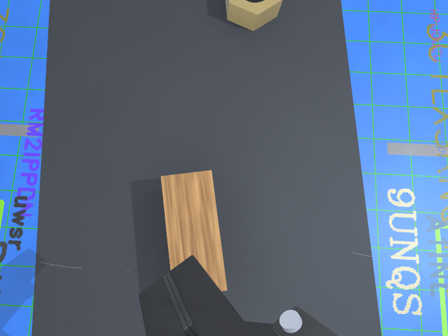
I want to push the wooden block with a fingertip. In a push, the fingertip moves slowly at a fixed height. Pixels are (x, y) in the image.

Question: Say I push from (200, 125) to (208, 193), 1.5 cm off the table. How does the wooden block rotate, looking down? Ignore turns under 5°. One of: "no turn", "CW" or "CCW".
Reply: CW

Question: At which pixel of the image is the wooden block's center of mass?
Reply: (193, 232)

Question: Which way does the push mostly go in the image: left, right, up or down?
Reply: down
